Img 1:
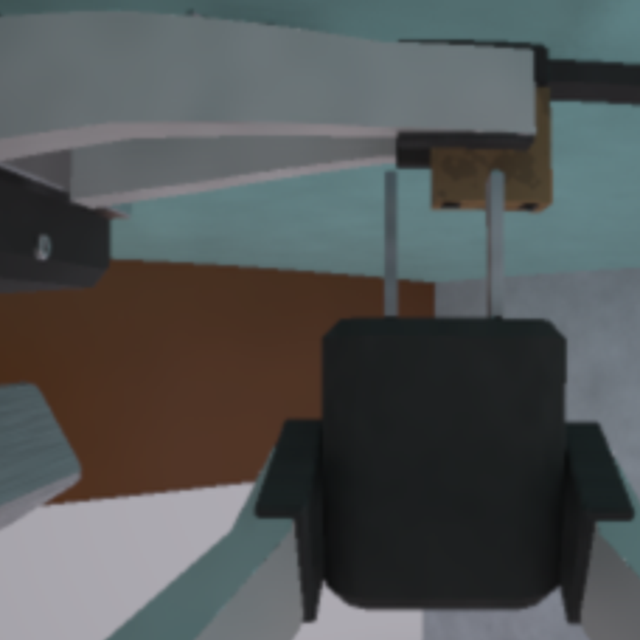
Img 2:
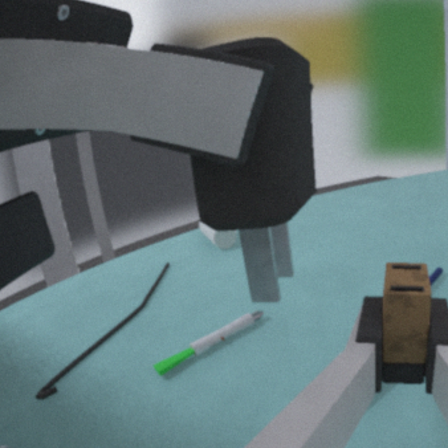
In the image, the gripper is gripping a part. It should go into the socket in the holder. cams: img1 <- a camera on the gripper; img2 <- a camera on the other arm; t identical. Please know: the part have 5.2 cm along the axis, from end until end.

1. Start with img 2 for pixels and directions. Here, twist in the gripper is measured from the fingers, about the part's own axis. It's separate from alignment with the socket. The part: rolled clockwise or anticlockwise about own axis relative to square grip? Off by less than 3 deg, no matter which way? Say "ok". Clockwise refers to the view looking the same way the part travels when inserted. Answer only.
ok
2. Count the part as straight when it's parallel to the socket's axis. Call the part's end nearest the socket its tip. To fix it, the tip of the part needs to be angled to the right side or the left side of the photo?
It needs to be angled to the left side.
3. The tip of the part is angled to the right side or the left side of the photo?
It is angled to the right side.
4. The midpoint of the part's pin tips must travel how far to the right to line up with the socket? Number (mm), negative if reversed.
31.5
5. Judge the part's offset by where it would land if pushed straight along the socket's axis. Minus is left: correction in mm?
31.5 mm
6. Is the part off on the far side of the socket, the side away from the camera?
No
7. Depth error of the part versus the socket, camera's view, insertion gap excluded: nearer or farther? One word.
nearer
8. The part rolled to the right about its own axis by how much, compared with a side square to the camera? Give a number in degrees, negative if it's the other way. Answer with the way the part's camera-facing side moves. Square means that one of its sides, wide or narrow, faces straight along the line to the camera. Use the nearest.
-20
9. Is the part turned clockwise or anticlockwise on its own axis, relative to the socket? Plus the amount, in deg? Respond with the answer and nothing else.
2 deg anticlockwise
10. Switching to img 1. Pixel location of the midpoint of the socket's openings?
[490, 205]
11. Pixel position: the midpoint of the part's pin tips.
[442, 174]
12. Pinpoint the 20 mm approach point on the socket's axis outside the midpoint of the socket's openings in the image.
[489, 328]
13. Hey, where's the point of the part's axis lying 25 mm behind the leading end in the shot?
[443, 377]
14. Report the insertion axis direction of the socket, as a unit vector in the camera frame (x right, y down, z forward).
[0.00, -0.99, -0.14]
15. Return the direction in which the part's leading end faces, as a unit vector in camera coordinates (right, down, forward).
[0.00, -0.99, -0.11]
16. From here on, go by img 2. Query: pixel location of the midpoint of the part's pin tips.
[274, 288]
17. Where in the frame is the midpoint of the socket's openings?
[406, 277]
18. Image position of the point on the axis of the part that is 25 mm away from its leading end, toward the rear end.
[259, 179]
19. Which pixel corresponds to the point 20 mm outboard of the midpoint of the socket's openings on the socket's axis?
[409, 196]
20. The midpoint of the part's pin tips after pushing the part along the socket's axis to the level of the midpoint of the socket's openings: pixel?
[275, 292]
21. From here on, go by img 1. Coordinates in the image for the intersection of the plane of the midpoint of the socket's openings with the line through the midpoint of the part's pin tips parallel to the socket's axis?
[442, 167]
